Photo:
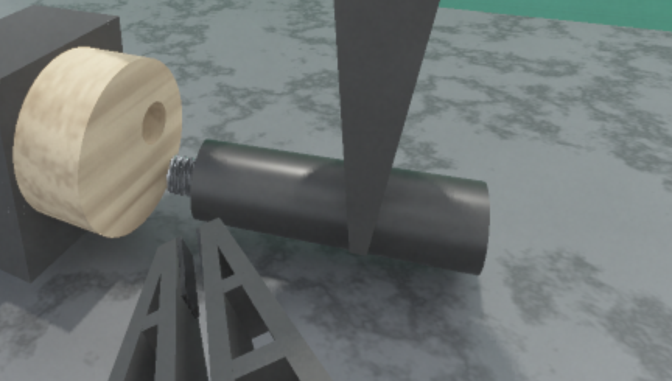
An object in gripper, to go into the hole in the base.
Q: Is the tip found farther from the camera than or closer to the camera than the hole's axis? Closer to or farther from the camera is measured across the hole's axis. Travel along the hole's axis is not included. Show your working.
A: Tip at (172, 173), hole at (154, 123)
Gap along the axis ≈ 1.7 mm
Pushed straight in, it lands at (168, 172)
Its miss has a component of 26.2 px farther from the camera
Scale that way ≈ 1.26 px/mm
Offset = 26.2 / 1.26 = 20.8 mm
Answer: farther
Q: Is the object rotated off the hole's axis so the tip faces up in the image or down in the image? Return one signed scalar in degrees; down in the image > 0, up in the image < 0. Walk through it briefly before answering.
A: Tip at (172, 173)
50 mm back along its center line: (299, 195)
If it were straight, that would be at (292, 207)
The difference has a component of 12.5 px up in the image
At about 2.79 px/mm, that's 12.5 / 2.79 = 4.5 mm
Its back end leans asin(4.5 / 50) = 5° that way, so its tip points down in the image
Answer: 5
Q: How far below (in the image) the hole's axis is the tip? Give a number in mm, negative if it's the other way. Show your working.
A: Tip at (172, 173), hole at (154, 123)
Gap along the axis ≈ 1.7 mm
Pushed straight in, it lands at (168, 172)
Its miss has a component of 44.2 px down in the image
Scale that way ≈ 2.6 px/mm
Offset = 44.2 / 2.6 = 17.0 mm
Answer: 17.0
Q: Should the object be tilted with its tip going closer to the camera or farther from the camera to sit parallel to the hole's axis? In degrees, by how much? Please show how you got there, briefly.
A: If it were straight, the object would be seen about 62° from end-on
It's seen about 73° from end-on
Its back end leans 73 - 62 = 11° farther from the camera, so its tip points closer to the camera
Answer: farther, 11°
